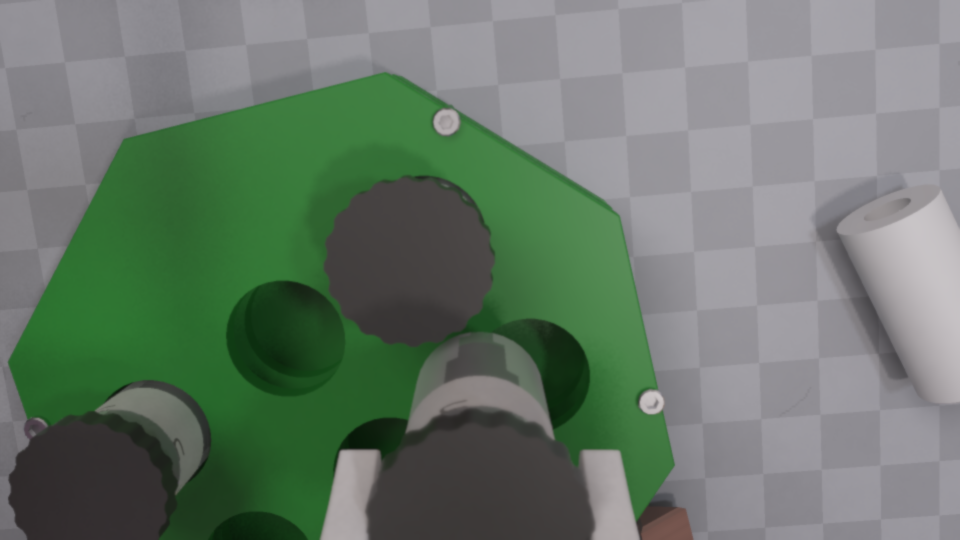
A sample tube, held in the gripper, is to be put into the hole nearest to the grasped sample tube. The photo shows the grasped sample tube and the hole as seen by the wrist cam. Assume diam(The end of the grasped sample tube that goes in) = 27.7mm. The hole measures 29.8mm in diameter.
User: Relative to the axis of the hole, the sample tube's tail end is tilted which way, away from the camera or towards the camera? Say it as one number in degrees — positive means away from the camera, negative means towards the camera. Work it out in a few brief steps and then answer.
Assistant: If it were straight, the sample tube would be seen about 18° from end-on
It's seen about 19° from end-on
Its tail end leans 19 - 18 = 1° away from the camera, so its leading end points towards the camera
=> +1

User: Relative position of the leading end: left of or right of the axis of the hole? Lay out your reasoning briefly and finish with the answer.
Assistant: Leading end at [479, 391], hole at [529, 377]
Gap along the axis ≈ 24.6 mm
Pushed straight in, it lands at [482, 360]
Its miss has a component of 47.5 px left
Scale that way ≈ 4.05 px/mm
Offset = 47.5 / 4.05 = 11.7 mm
=> Left

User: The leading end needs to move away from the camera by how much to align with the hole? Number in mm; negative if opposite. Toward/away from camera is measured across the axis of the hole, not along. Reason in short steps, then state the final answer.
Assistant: Leading end at [479, 391], hole at [529, 377]
Gap along the axis ≈ 24.6 mm
Pushed straight in, it lands at [482, 360]
Its miss has a component of 16.3 px towards the camera
Scale that way ≈ 3.9 px/mm
Offset = 16.3 / 3.9 = 4.2 mm
=> +4.2

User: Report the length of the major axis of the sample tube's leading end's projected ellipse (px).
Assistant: 113

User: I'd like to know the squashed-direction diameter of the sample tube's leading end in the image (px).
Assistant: 107

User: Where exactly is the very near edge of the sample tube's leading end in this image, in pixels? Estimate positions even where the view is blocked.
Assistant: [479, 337]

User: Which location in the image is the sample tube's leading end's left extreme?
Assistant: [423, 392]

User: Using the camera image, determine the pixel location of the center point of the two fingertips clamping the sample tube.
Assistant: [479, 469]

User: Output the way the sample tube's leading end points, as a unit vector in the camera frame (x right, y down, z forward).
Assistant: [0.00, -0.19, 0.98]

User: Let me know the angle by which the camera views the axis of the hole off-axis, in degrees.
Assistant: 17
